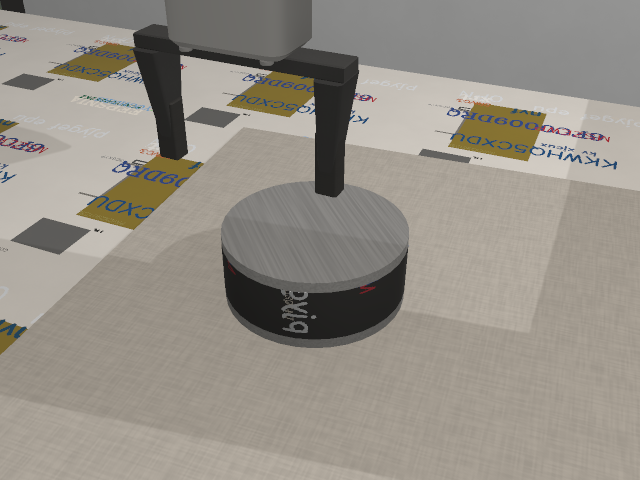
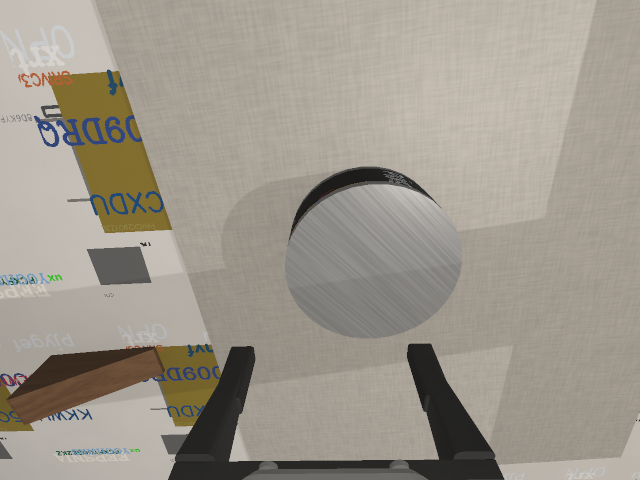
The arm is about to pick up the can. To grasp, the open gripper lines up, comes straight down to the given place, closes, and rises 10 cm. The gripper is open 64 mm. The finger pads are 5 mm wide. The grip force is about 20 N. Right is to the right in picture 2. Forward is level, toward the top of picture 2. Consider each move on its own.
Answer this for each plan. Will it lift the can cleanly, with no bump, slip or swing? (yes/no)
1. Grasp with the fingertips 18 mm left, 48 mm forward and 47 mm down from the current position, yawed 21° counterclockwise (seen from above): no
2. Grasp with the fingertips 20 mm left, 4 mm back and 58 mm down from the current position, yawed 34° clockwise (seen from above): no
